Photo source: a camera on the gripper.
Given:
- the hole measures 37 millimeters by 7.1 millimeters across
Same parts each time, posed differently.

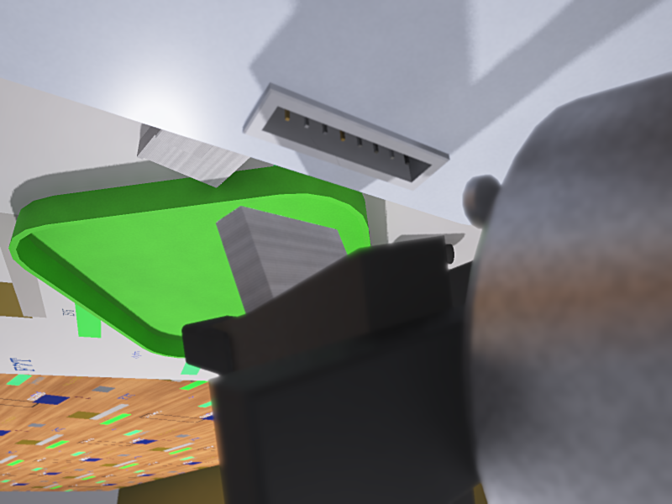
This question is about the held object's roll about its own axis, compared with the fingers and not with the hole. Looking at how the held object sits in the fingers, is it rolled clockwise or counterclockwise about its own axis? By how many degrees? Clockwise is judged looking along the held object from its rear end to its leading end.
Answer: 24.9 degrees clockwise
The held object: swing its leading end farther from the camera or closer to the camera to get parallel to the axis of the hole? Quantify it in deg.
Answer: 11.5 degrees farther
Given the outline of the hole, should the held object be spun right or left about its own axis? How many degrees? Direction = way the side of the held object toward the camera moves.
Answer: 24.9 degrees left
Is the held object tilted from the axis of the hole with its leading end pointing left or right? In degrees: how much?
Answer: 17.2 degrees left
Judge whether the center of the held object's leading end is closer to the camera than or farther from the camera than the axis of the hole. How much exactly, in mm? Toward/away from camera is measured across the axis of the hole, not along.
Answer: 13 mm farther

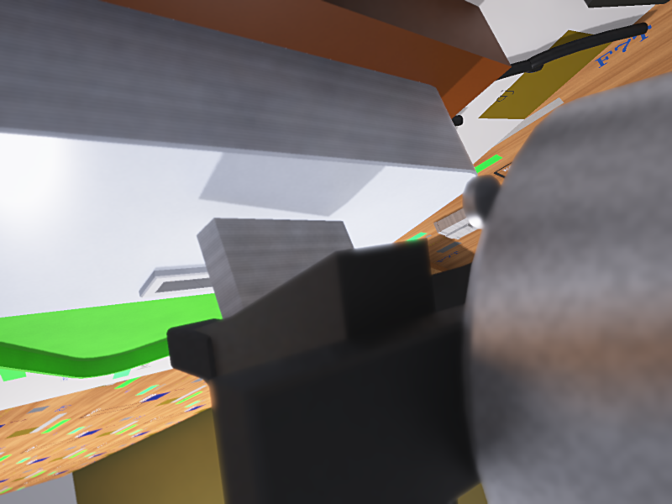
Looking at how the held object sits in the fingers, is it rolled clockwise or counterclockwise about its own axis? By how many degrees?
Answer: 10.9 degrees clockwise
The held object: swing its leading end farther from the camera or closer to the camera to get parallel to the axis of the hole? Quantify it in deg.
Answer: 1.2 degrees farther
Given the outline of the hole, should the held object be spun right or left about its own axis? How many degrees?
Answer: 7.9 degrees left
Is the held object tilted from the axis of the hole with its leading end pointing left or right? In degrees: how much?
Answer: 2.3 degrees left
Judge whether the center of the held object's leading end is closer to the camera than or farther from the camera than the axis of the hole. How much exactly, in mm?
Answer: 30 mm closer

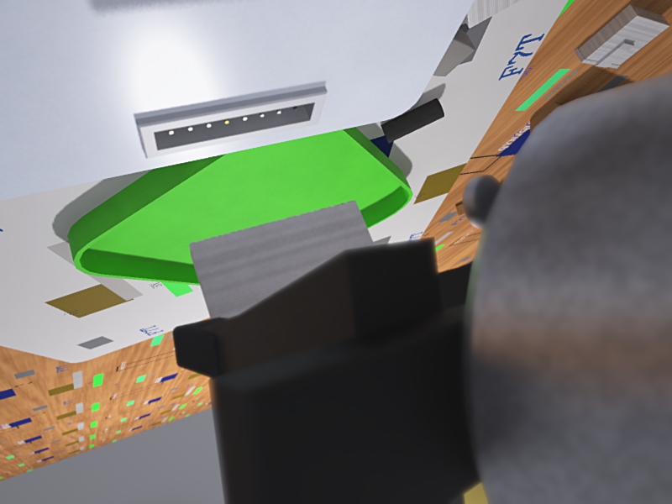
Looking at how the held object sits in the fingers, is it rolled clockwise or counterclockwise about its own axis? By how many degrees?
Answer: 21.1 degrees counterclockwise
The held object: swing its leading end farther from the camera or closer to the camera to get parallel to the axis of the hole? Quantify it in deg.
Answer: 0.1 degrees farther
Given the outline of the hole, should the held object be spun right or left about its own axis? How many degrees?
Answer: 0.0 degrees
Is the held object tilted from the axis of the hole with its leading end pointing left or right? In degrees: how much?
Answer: 0.1 degrees left
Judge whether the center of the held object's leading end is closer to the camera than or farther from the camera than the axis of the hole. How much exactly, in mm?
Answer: 0 mm

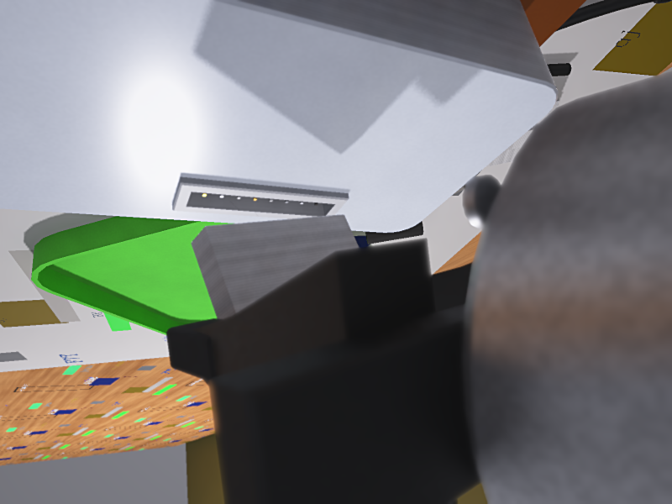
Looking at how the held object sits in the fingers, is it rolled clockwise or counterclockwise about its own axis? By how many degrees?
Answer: 4.8 degrees clockwise
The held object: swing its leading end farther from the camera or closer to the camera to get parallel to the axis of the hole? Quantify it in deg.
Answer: 6.2 degrees farther
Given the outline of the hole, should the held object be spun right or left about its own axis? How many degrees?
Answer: 12.5 degrees left
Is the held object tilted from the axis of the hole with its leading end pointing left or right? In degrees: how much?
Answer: 14.0 degrees left
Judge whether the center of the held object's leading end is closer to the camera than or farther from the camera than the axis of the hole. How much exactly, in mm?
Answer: 15 mm closer

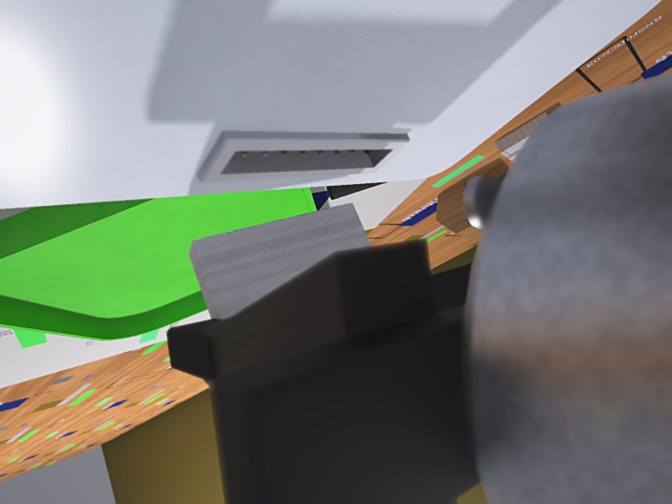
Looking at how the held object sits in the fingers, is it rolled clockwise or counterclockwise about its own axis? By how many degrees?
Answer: 11.8 degrees counterclockwise
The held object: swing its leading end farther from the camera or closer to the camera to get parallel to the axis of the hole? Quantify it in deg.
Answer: 2.1 degrees farther
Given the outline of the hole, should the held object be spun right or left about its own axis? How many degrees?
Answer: 11.9 degrees right
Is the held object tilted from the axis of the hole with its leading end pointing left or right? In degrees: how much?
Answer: 0.6 degrees left
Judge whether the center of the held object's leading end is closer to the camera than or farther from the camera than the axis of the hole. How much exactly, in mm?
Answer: 13 mm farther
